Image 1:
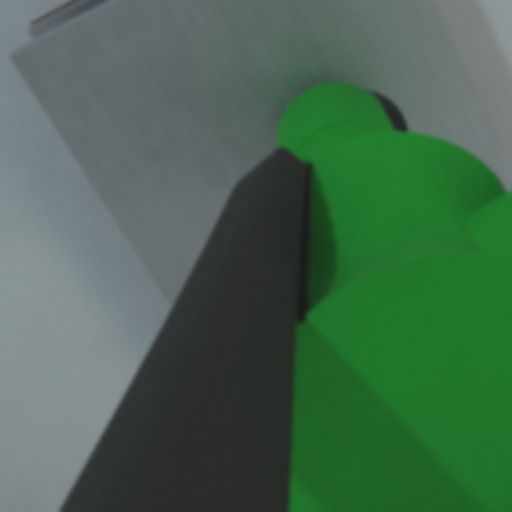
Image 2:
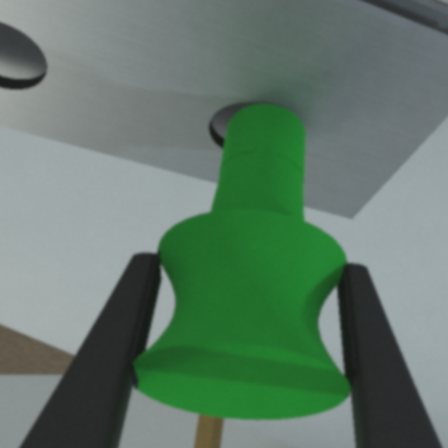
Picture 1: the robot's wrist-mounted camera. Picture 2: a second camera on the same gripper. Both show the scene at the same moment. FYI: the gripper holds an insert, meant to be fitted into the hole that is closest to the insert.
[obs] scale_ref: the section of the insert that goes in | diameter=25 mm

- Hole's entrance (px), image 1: (353, 141)
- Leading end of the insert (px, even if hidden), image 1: (332, 131)
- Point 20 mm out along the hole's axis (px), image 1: (370, 188)
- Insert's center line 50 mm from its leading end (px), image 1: (384, 278)
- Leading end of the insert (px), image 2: (266, 130)
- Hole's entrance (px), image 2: (248, 131)
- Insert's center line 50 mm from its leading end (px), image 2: (251, 273)
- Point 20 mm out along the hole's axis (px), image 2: (244, 180)
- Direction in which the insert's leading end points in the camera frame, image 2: [0.04, -0.73, 0.68]
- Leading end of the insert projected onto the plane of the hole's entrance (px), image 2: (266, 129)
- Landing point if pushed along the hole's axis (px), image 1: (331, 130)
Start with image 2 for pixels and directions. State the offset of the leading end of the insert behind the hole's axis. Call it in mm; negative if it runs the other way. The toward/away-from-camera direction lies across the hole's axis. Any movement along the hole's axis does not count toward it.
-1.4
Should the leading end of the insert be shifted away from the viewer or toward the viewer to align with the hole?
Away
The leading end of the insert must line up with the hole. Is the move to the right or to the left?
Left
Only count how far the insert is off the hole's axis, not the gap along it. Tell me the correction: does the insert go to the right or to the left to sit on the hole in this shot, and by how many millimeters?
To the left, 5.7 millimeters
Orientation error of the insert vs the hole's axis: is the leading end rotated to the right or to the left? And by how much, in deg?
Right, 2.1 degrees
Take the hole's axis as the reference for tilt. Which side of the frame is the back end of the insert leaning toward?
Left
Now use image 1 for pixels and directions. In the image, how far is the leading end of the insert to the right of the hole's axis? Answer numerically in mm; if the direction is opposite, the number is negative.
-3.8
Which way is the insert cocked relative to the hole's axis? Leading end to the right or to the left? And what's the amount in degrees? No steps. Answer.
Left, 1.2 degrees
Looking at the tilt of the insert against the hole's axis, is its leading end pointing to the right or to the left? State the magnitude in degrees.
Left, 1.2 degrees
